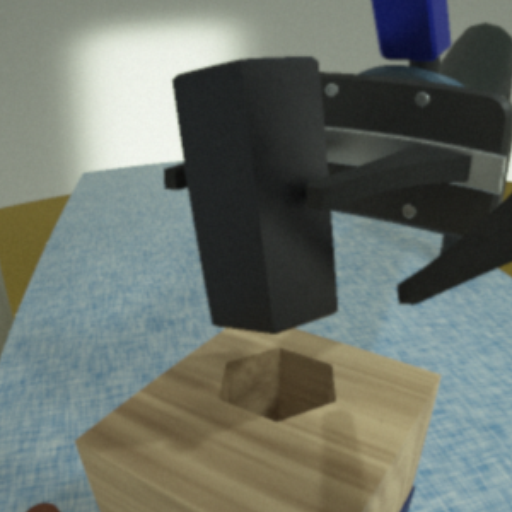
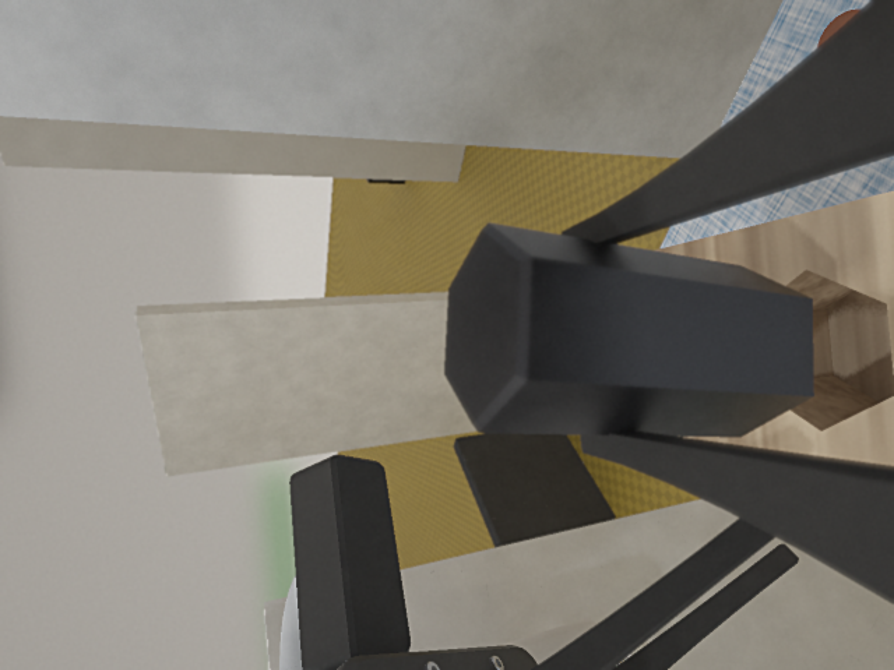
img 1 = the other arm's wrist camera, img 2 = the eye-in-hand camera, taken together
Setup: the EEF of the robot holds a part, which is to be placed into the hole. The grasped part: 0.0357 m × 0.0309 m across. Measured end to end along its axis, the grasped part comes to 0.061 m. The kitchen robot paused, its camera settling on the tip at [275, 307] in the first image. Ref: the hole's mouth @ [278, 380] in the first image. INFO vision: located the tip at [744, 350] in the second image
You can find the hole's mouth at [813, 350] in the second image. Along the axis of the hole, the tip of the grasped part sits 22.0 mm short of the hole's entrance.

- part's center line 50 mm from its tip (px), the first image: [251, 112]
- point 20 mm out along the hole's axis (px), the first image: [279, 317]
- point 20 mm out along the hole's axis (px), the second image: [748, 357]
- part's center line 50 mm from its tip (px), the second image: [534, 330]
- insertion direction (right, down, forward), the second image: [0.93, -0.06, 0.37]
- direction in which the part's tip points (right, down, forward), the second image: [0.93, 0.09, 0.36]
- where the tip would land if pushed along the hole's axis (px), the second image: [817, 342]
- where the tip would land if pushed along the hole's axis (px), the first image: [274, 377]
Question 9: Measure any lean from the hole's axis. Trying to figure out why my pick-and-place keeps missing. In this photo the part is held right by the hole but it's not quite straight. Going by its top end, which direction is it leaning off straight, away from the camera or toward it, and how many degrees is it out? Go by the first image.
Away from the camera, 4°
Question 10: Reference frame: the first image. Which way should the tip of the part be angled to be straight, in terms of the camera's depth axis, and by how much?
Away from the camera, 4°
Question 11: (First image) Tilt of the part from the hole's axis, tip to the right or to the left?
right
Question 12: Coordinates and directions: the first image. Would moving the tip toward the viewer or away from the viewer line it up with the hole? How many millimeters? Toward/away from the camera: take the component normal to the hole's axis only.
toward, 1.7 mm
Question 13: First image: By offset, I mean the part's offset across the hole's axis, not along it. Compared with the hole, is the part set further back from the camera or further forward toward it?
Further back
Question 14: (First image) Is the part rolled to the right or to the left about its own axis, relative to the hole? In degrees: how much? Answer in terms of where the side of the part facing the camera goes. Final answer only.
right, 1 deg
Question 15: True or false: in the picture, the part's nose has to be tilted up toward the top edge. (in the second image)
True
